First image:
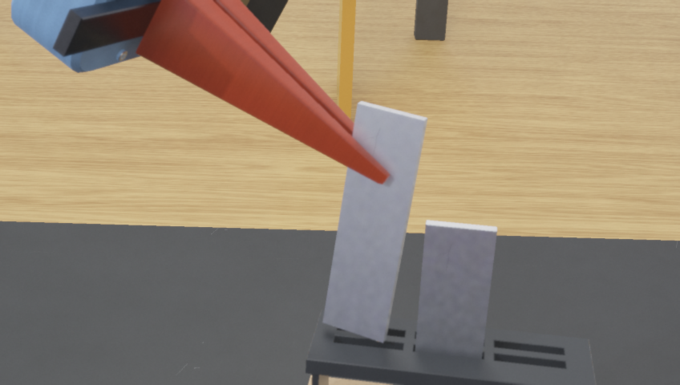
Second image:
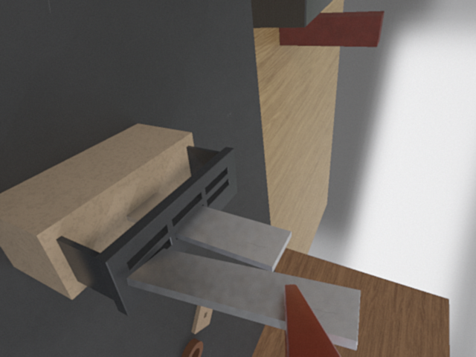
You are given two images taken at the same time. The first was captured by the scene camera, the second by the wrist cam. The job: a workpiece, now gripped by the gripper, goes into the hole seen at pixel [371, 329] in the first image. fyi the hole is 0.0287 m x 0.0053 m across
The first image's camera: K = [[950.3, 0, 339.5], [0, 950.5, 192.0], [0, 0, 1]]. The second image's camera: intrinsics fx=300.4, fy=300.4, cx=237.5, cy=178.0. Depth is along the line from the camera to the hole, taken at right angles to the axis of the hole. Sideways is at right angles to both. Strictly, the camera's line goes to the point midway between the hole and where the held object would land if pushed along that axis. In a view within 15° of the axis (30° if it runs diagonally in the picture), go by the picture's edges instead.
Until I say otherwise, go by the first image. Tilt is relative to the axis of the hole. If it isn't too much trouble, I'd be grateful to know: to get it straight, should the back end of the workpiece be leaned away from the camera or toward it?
Toward
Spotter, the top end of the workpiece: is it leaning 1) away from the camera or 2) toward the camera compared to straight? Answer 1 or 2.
1
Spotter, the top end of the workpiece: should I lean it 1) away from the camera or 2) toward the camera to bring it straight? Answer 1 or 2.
2
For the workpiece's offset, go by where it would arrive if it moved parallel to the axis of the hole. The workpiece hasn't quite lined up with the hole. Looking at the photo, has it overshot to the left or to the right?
It has overshot to the left.
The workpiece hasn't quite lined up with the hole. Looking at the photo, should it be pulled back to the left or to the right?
It should be pulled back to the right.
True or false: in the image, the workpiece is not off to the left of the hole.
False
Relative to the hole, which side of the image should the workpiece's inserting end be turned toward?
Right
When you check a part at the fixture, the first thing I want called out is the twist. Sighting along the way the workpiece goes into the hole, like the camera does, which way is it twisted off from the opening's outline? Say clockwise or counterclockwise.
clockwise
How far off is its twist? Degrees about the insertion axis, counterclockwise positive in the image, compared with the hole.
-14
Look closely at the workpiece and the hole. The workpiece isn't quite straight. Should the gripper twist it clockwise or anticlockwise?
anticlockwise
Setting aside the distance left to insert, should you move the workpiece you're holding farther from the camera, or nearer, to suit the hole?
Farther
